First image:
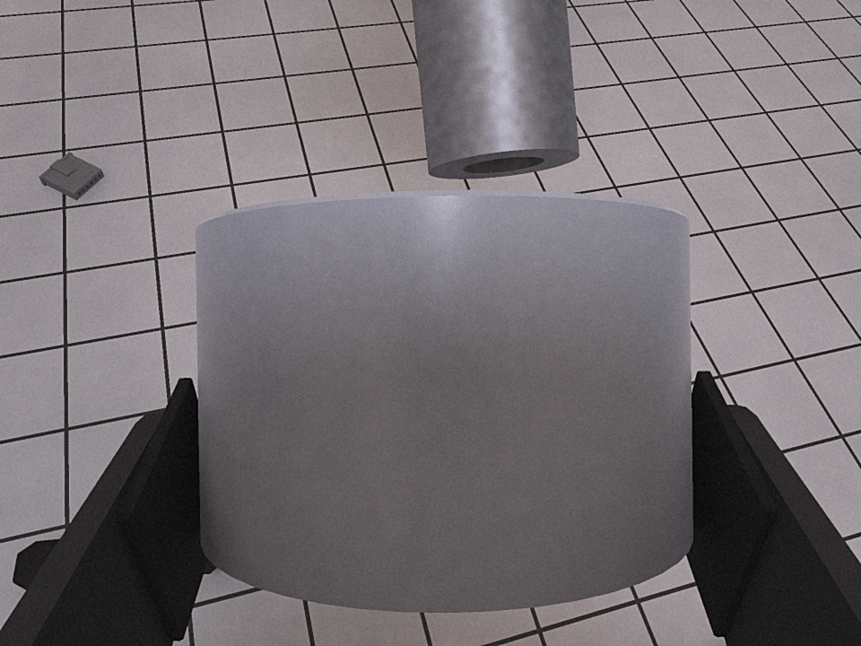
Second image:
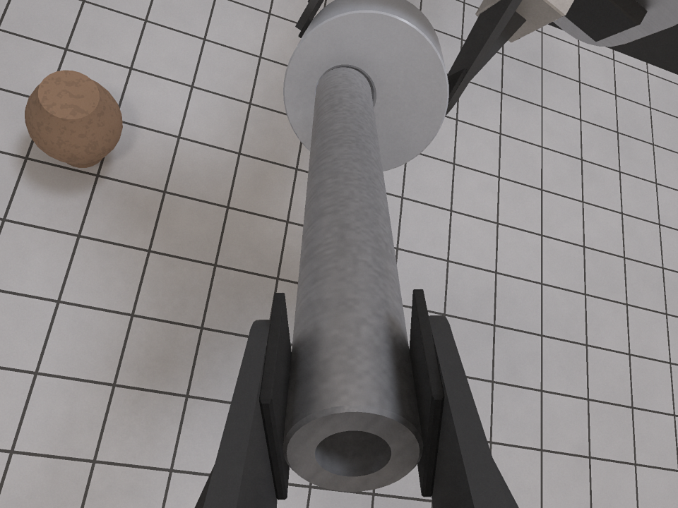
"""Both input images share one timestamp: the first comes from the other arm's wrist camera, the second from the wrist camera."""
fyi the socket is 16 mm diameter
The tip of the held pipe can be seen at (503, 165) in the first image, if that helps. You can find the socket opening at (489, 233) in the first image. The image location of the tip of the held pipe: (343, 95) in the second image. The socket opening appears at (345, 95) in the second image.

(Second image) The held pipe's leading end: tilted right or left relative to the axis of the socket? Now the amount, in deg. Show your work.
Leading end at (343, 95)
50 mm back along its center line: (345, 185)
If it were straight, that would be at (322, 182)
The difference has a component of 23.4 px right
At about 5.16 px/mm, that's 23.4 / 5.16 = 4.5 mm
Its back end leans asin(4.5 / 50) = 5° that way, so its leading end points left
So: 5 degrees left
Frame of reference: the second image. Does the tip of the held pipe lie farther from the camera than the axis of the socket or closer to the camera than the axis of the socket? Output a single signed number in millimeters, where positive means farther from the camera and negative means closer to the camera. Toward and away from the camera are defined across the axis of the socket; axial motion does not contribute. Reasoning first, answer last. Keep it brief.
The second image: leading end at (343, 95), socket at (345, 95)
The first image: leading end at (503, 165), socket at (489, 233)
Let g be the gap along the axis, d the offset away from the second image's camera, and s the offset to the right in the second image
s ≈ -0.6 mm
In the second image it looks 0.1 mm out along the axis: 0.33 g + 0.94 d = 0.1
In the first image it looks 6.7 mm out along the axis: 0.99 g - 0.11 d + 0.05 s = 6.7
Solving: g = 6.6 mm, d = -2.2 mm
So: -2.2
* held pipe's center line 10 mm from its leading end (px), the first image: (493, 63)
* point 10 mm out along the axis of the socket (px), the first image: (488, 136)
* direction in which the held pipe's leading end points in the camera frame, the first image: [0.10, 0.99, 0.05]
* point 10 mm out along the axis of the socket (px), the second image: (342, 108)
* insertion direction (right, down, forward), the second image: [0.09, -0.57, 0.81]
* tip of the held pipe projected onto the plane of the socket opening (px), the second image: (345, 87)
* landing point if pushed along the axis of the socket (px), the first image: (504, 231)
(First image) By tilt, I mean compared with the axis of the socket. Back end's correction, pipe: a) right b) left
a
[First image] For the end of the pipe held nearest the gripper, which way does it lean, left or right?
left
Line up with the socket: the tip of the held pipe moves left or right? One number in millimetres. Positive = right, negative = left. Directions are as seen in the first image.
-1.4
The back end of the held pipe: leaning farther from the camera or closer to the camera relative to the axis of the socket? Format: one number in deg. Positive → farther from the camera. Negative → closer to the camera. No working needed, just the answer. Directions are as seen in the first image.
-3
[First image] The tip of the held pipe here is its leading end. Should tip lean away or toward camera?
toward
